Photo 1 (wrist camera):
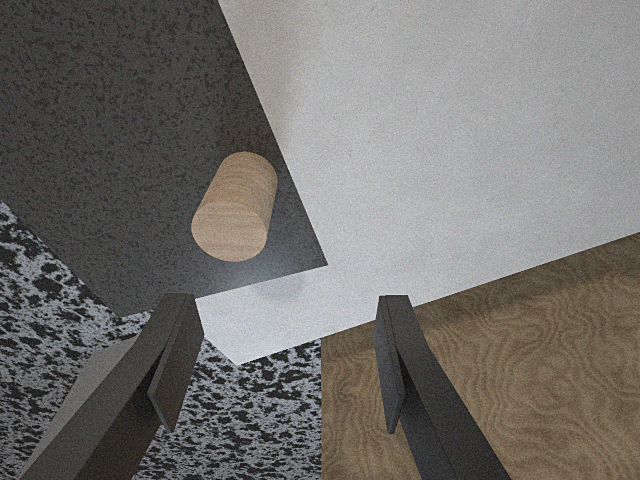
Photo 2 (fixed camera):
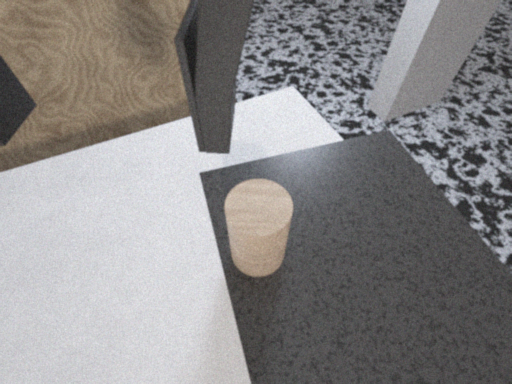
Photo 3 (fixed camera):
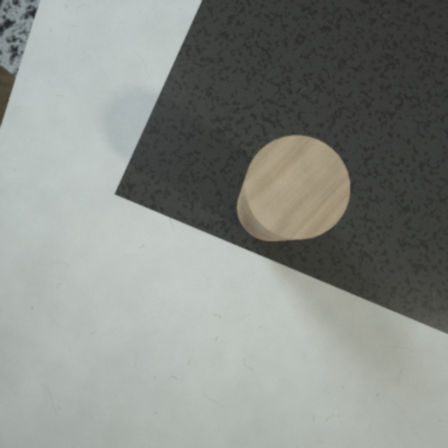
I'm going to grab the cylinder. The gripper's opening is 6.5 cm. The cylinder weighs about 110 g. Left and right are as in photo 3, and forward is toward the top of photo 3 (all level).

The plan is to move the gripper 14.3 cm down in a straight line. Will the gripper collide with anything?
No.
